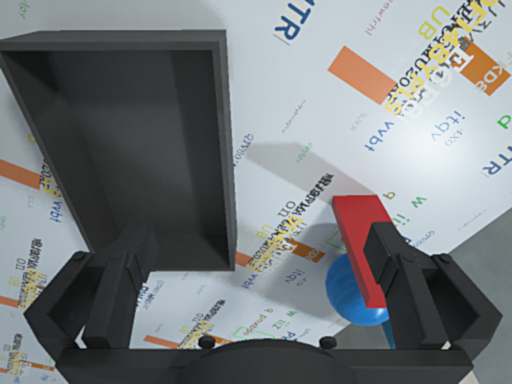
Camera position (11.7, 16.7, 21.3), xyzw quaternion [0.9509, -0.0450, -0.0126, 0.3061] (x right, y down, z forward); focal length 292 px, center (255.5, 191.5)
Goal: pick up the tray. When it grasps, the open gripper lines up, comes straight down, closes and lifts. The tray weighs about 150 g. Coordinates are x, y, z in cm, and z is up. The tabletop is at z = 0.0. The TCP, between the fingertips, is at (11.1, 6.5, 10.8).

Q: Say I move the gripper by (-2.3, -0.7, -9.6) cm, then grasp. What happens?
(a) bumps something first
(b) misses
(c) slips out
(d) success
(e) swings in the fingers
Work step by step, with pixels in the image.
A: Open fingertips: (162, 156) and (297, 158)
Their height above the table: 1.2 cm
Way in: clear.
The fingers overlap it by 3.4 cm from their tips.
Width at the pads: 0.3 cm
Once gripped, the pads press on it head-on.
Weight: about 150 g
Center of mass: (155, 164), 5.7 cm horizontally from the middle of where it's gripped
The pads can hold that.
Answer: d

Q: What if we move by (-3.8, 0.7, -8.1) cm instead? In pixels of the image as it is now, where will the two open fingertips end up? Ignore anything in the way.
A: (131, 152) and (278, 153)

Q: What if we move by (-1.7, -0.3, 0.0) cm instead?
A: (123, 242) and (331, 243)

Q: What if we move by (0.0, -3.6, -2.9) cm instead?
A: (183, 244) and (345, 245)

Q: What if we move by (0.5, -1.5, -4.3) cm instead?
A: (187, 204) and (350, 205)

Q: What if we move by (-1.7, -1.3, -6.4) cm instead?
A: (163, 186) and (312, 187)

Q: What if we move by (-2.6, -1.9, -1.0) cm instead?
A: (125, 250) and (310, 251)

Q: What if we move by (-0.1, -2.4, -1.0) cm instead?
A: (170, 253) and (354, 254)

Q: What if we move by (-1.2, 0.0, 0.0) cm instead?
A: (132, 236) and (343, 237)
